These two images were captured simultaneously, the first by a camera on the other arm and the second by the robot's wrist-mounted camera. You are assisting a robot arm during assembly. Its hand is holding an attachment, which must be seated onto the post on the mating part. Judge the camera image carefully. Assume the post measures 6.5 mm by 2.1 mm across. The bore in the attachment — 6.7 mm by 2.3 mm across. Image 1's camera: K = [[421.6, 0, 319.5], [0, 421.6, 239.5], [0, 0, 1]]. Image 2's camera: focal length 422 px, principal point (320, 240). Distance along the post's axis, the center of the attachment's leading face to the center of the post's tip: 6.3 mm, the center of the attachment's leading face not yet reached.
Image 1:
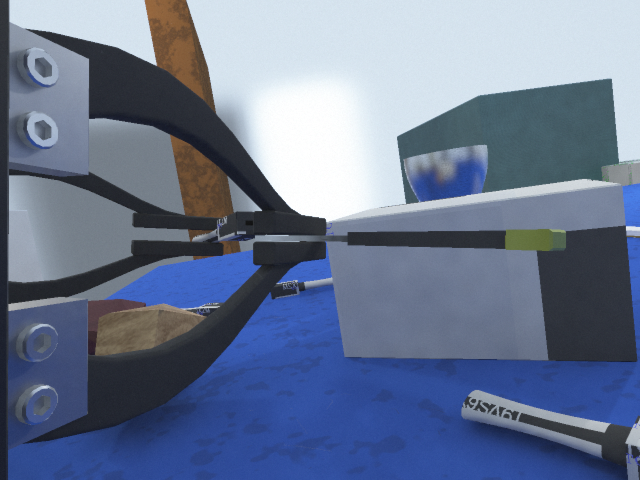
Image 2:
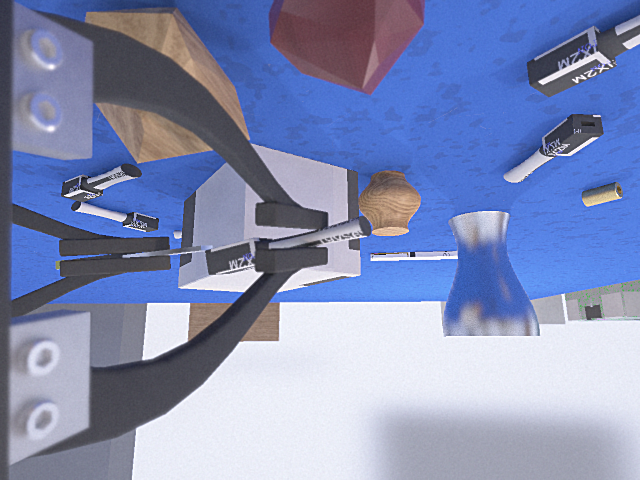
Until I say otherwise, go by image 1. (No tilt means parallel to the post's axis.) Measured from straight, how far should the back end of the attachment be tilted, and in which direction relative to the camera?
8.0°, toward the camera
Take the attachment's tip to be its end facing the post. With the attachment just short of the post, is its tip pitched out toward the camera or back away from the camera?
Out toward the camera
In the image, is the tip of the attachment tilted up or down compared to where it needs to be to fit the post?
up
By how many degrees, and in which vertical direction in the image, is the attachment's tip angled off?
7.7° up
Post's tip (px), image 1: (261, 238)
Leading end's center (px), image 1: (252, 223)
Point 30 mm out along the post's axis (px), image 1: (226, 237)
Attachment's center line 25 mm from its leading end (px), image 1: (231, 231)
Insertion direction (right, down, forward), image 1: [0.67, 0.01, -0.74]
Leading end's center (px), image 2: (217, 262)
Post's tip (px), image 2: (207, 248)
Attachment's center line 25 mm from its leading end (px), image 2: (268, 249)
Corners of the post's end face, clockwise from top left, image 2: (201, 245), (212, 245), (212, 250), (201, 250)
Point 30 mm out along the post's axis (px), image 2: (261, 241)
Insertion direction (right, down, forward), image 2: [-0.84, 0.09, 0.53]
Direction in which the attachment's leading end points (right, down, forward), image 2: [-0.89, 0.22, 0.39]
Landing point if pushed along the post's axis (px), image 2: (207, 263)
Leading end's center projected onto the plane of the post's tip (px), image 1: (260, 222)
